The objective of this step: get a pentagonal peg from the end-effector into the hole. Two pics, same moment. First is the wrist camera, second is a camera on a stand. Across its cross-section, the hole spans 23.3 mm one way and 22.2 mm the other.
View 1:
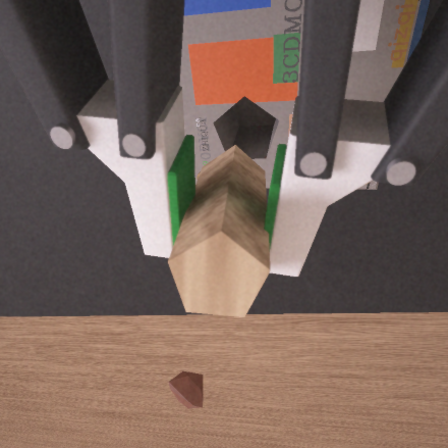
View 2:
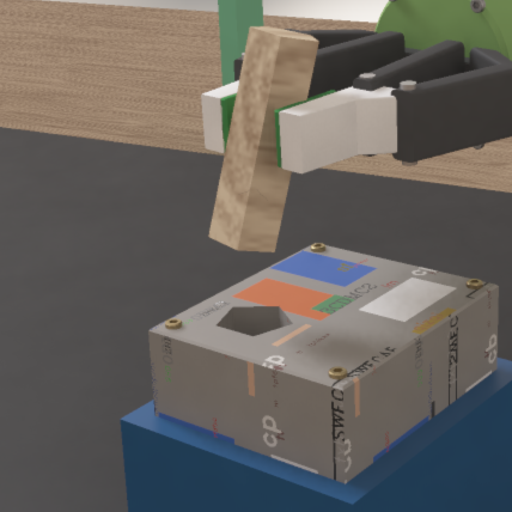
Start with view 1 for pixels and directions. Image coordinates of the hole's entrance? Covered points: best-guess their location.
(245, 132)
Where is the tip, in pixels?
(232, 179)
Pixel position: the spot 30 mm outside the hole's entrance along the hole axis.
(231, 177)
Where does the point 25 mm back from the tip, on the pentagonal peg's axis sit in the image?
(228, 208)
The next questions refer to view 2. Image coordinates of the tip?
(243, 241)
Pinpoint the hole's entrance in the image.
(254, 319)
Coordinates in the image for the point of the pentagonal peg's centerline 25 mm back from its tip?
(259, 160)
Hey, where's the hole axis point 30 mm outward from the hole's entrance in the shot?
(250, 226)
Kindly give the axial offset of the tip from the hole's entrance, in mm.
26.0
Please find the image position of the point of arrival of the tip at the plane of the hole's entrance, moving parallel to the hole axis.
(247, 322)
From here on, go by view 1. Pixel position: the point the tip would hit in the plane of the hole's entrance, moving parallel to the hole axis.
(244, 140)
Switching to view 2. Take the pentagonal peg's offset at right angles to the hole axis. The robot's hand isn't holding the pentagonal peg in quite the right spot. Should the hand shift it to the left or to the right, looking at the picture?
It should shift it to the right.
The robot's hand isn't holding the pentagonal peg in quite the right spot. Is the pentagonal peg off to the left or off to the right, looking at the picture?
It's off to the left.
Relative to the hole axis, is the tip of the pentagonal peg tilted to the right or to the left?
left
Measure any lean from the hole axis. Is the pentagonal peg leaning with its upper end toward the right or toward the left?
Its upper end is leaning toward the right.
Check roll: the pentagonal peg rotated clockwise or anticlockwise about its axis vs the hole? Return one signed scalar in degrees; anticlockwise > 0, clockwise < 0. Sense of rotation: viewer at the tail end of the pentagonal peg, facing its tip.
-7
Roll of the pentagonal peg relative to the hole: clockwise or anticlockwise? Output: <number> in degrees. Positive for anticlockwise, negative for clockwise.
-7
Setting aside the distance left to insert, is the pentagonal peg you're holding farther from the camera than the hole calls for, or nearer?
Nearer
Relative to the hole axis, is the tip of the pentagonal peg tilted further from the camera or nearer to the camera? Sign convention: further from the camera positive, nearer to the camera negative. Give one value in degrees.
-5
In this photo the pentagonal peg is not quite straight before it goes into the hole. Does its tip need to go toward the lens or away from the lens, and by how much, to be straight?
Away from the lens, 5°
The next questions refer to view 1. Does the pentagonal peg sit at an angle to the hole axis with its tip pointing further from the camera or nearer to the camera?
further
